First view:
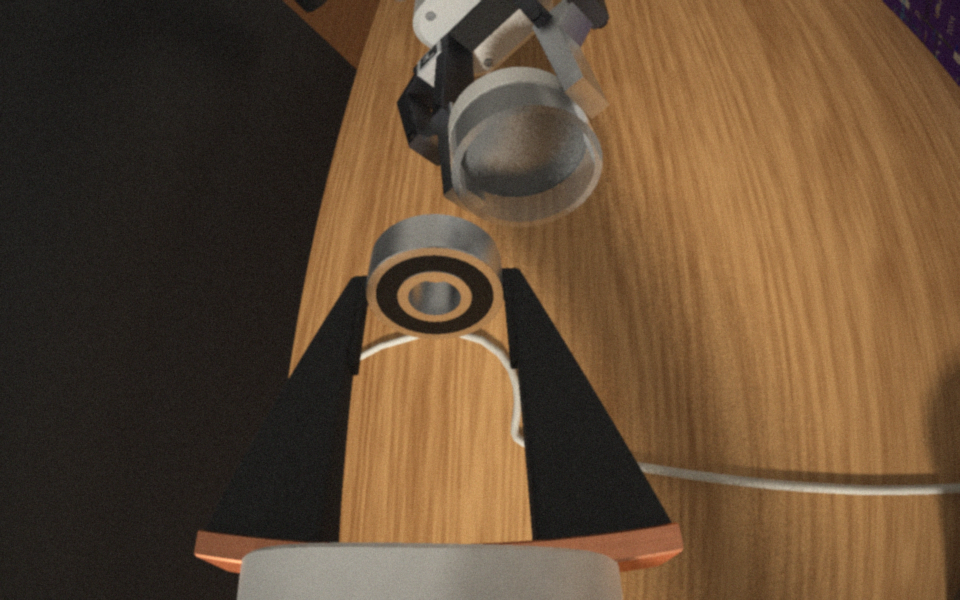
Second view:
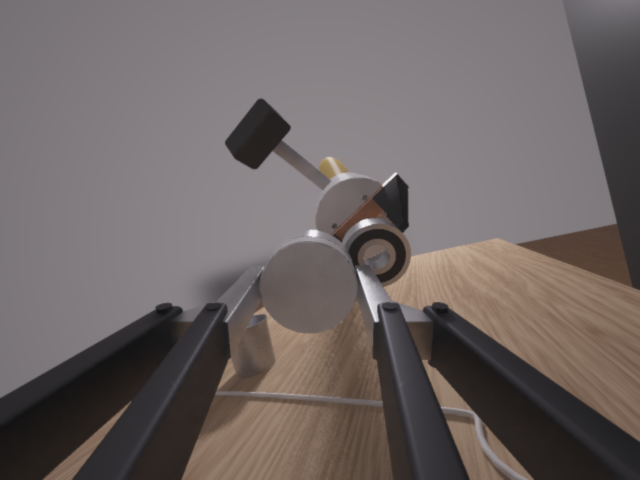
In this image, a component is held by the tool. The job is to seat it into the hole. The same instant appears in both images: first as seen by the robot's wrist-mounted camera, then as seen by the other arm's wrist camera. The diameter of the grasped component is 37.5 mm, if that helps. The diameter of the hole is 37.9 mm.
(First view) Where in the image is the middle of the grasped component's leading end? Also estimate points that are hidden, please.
(435, 265)
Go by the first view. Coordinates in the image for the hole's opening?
(528, 171)
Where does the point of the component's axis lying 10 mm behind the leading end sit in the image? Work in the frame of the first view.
(434, 290)
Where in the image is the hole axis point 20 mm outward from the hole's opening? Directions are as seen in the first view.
(541, 220)
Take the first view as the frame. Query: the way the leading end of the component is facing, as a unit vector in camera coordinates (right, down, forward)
[-0.04, -0.75, 0.66]
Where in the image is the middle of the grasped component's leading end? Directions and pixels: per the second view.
(376, 257)
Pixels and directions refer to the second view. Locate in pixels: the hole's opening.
(311, 271)
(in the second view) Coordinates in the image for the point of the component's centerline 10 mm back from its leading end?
(373, 250)
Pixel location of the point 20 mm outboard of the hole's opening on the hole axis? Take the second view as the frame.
(313, 259)
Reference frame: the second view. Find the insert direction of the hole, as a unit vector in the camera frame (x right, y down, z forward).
[-0.02, 0.22, -0.98]
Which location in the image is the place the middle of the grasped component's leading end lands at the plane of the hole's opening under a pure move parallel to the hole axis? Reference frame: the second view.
(380, 263)
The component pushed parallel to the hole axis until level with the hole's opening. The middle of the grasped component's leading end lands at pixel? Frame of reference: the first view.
(434, 235)
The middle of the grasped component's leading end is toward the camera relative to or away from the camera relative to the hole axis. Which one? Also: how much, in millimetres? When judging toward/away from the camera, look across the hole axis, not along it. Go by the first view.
20 mm away
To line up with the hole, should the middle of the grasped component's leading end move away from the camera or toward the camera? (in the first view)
Toward
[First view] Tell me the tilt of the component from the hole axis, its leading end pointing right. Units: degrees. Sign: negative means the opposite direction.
2
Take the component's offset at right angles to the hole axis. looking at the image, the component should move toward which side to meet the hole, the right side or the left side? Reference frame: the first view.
the right side
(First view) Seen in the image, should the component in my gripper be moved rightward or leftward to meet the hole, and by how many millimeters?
Rightward, 29 mm
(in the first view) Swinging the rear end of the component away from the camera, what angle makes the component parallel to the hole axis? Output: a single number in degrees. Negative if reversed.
3
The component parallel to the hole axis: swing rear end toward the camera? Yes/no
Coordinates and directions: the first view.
No
